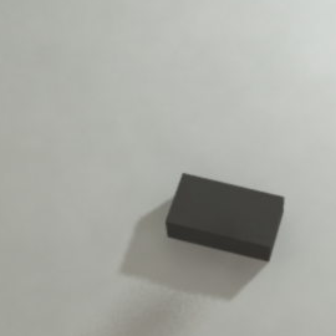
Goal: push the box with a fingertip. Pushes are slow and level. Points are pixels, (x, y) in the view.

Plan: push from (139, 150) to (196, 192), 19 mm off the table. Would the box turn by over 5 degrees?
No.
